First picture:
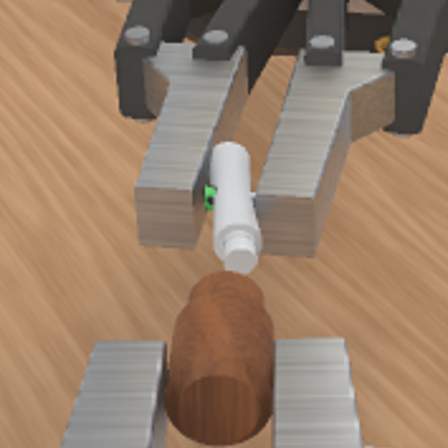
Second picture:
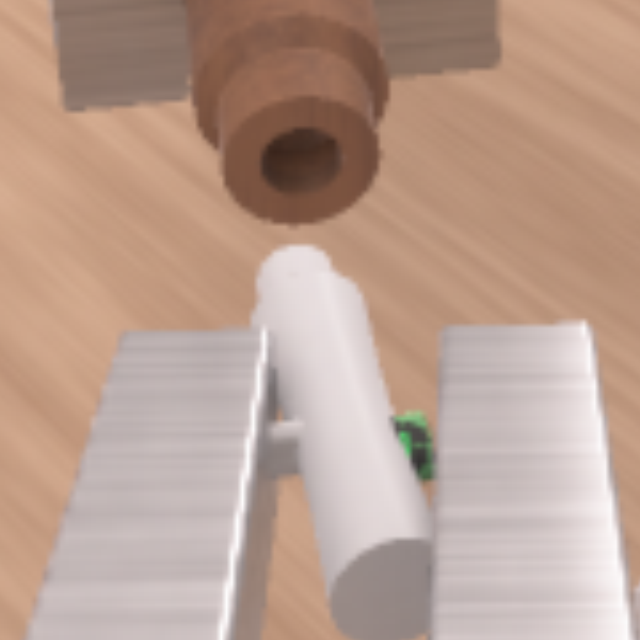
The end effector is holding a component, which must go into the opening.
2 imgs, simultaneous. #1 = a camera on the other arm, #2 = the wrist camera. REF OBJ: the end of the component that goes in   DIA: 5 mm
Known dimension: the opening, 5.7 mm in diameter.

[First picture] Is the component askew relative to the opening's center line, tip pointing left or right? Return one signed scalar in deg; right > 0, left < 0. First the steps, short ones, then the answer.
Tip at x=240, y=262
30 mm back along its center line: x=227, y=161
If it were straight, that would be at x=246, y=170
The difference has a component of 18.9 px left
At about 5.85 px/mm, that's 18.9 / 5.85 = 3.2 mm
Its back end leans asin(3.2 / 30) = 6° that way, so its tip points right
Final answer: 6
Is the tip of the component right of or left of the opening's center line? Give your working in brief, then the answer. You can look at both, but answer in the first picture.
Tip at x=240, y=262, opening at x=226, y=304
Gap along the axis ≈ 11.6 mm
Pushed straight in, it lands at x=237, y=305
Its miss has a component of 10.9 px right
Scale that way ≈ 7.03 px/mm
Offset = 10.9 / 7.03 = 1.6 mm
Final answer: Right
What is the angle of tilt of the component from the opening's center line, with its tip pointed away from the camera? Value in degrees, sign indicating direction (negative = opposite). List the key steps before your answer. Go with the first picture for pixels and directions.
Tip at x=240, y=262
30 mm back along its center line: x=227, y=161
If it were straight, that would be at x=246, y=170
The difference has a component of 7.8 px towards the camera
At about 5.24 px/mm, that's 7.8 / 5.24 = 1.5 mm
Its back end leans asin(1.5 / 30) = 3° that way, so its tip points away from the camera
Final answer: 3
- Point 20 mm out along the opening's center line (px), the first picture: x=232, y=233
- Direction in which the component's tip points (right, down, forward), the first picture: [0.12, 0.40, -0.91]
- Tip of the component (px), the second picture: x=293, y=276
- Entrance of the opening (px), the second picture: x=301, y=161
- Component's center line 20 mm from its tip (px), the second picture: x=357, y=475
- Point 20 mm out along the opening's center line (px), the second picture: x=330, y=357
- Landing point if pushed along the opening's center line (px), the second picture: x=279, y=166
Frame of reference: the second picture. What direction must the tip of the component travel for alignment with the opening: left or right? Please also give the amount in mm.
1.6 mm right
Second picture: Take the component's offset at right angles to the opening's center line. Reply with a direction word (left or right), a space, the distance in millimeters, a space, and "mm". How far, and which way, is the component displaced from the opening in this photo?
left 1.6 mm
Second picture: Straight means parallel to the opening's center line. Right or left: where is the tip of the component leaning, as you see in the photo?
left
